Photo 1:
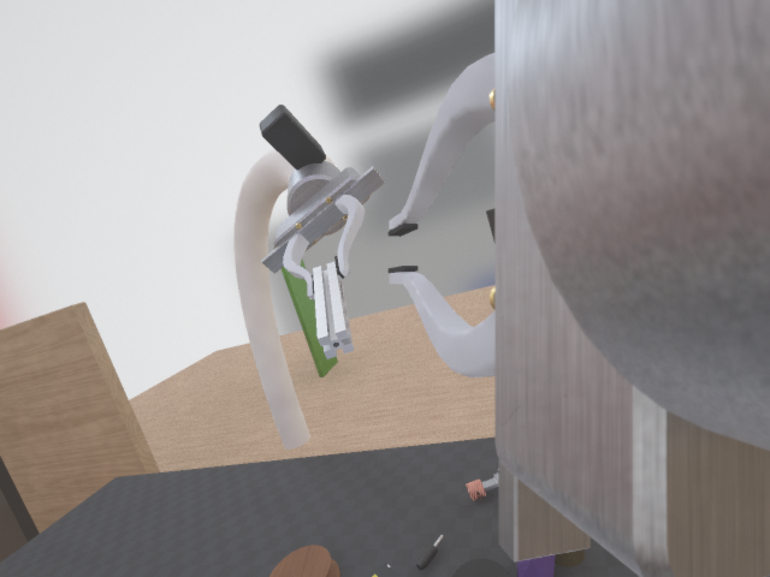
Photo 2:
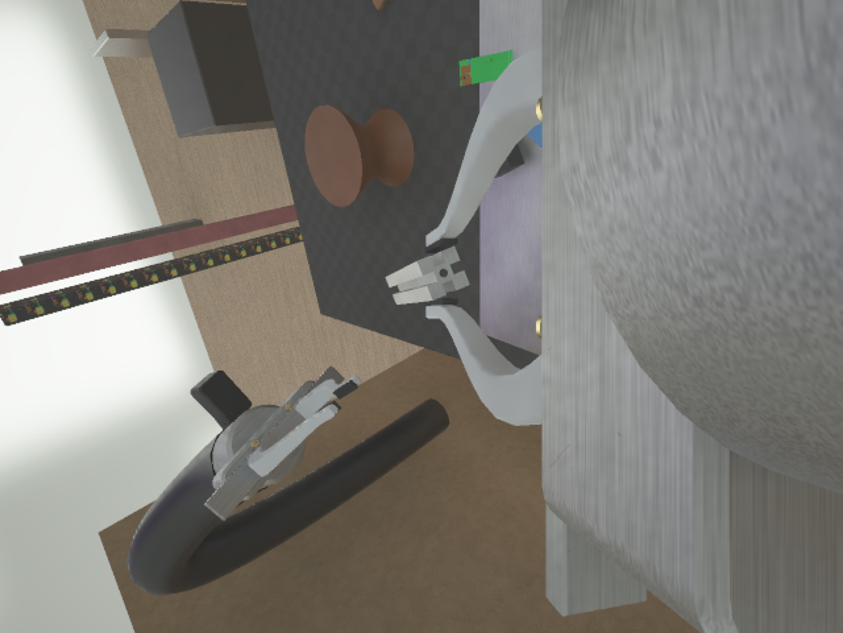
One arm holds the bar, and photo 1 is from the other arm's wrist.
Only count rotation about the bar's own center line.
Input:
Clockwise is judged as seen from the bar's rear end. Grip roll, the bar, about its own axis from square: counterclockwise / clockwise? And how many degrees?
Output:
23 degrees counterclockwise
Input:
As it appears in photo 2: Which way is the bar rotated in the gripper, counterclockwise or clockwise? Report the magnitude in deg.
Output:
23 degrees counterclockwise
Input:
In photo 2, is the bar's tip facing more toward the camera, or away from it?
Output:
Away
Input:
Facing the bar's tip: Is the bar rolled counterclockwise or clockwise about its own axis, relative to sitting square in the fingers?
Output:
Clockwise
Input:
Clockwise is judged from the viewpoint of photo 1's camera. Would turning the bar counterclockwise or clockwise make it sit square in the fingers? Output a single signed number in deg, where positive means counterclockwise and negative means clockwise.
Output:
23
